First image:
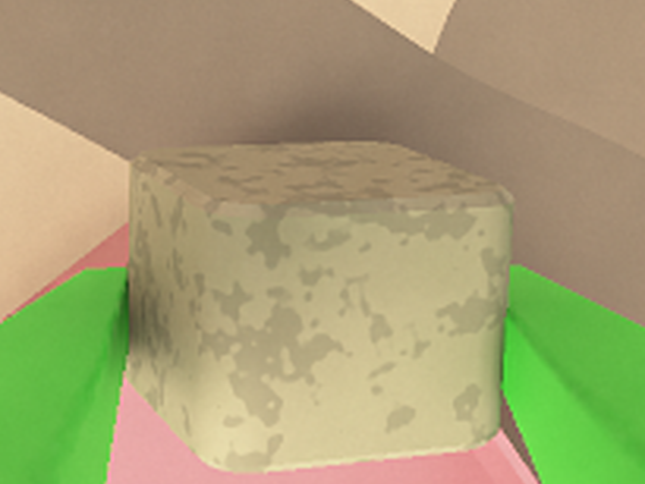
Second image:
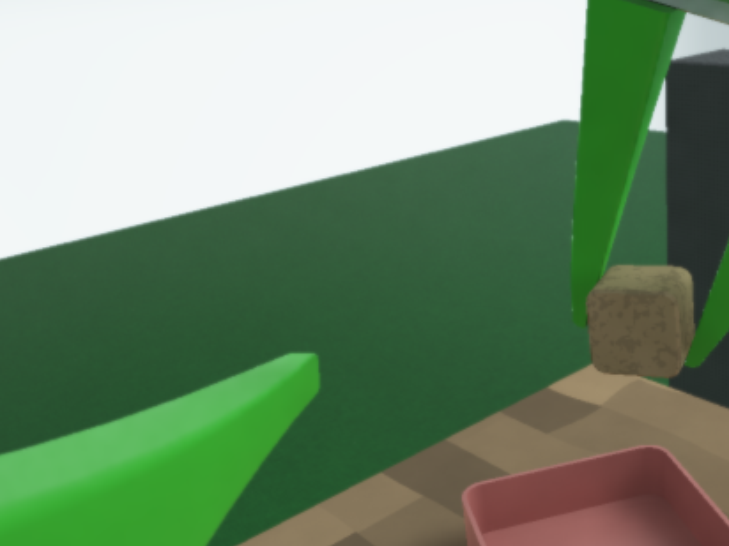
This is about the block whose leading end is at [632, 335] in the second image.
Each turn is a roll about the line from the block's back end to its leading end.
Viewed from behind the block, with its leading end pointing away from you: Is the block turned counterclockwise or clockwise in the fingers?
Clockwise
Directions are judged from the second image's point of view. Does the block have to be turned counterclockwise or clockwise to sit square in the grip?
Clockwise
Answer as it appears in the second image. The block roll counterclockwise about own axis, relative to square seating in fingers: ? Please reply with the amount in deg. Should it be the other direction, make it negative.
19.9
